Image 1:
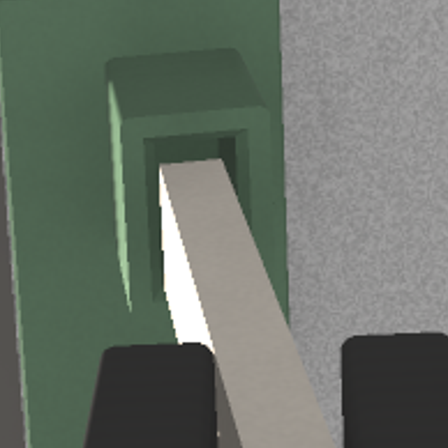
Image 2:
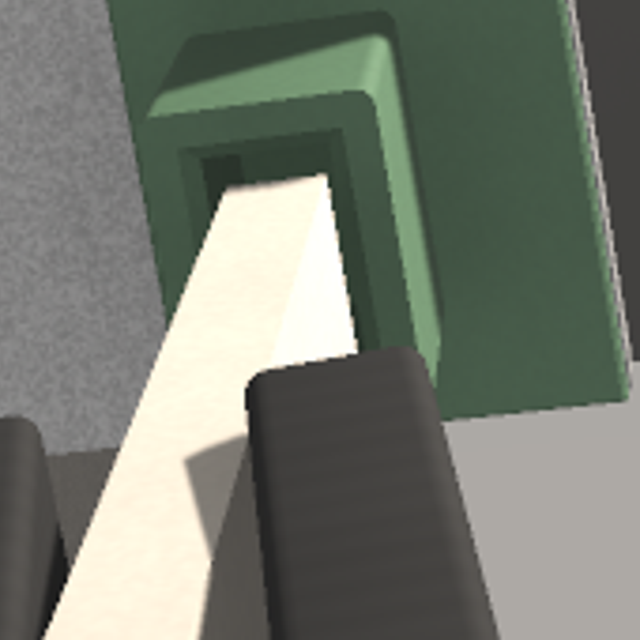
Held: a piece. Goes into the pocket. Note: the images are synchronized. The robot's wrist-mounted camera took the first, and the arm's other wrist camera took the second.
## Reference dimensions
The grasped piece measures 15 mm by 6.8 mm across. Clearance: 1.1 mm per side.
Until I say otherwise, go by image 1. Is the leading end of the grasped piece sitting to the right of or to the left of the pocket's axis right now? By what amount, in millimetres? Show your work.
Tip at (192,222), pocket at (199,216)
Gap along the axis ≈ 1.3 mm
Pushed straight in, it lands at (190,217)
Its miss has a component of 9.0 px to the left
Scale that way ≈ 9.12 px/mm
Offset = 9.0 / 9.12 = 1.0 mm
=> 1.0 mm left
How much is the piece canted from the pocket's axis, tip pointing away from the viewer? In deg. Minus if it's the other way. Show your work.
If it were straight, the piece would be seen about 25° from end-on
It's seen about 25° from end-on
Its tail end leans 25 - 25 = 0°
=> 0
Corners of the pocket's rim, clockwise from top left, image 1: (155,148), (237,140), (242,282), (163,291)
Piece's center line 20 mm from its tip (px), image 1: (218,305)
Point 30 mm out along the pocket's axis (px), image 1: (242,346)
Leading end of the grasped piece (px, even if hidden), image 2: (296,282)
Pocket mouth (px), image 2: (283,276)
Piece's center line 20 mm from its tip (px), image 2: (262,399)
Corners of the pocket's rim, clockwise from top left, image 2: (197,164), (327,147), (369,387), (241,402)
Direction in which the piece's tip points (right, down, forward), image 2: [0.14, -0.16, 0.98]
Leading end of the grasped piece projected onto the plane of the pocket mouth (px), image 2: (298,275)
